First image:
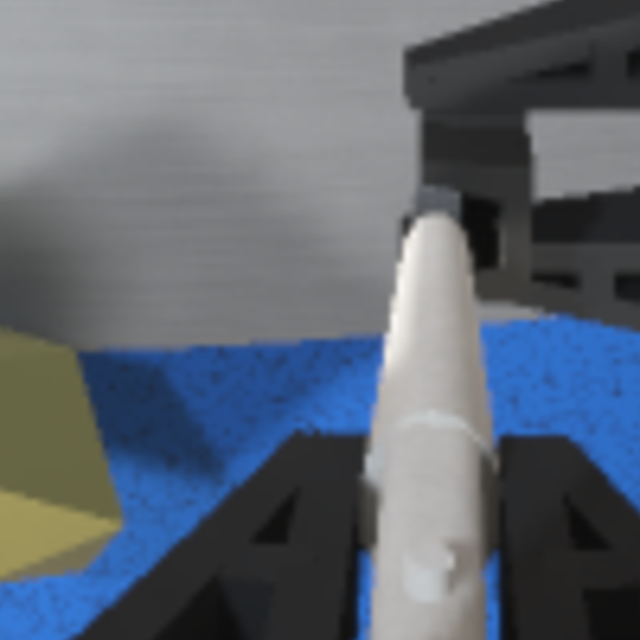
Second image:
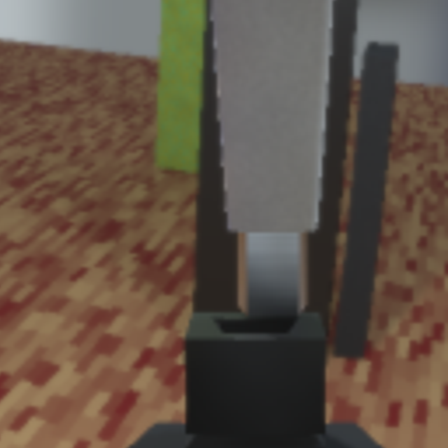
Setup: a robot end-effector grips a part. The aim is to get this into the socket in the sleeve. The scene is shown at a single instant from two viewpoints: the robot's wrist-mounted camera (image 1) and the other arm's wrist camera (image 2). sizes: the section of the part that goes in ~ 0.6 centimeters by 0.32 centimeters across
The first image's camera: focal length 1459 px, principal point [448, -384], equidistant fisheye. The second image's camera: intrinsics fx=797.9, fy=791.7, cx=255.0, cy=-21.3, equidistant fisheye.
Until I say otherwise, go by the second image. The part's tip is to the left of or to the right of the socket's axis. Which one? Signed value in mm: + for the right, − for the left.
+1.4
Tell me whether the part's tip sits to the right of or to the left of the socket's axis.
Right
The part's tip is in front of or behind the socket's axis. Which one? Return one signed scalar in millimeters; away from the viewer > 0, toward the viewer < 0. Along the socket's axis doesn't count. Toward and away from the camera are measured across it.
+2.7
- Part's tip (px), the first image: [437, 219]
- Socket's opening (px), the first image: [474, 236]
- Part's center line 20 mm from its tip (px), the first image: [434, 352]
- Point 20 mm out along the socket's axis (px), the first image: [479, 370]
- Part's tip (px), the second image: [272, 312]
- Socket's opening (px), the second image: [255, 325]
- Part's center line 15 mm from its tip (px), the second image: [272, 146]
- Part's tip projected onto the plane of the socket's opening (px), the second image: [272, 317]
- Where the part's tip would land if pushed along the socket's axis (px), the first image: [437, 217]
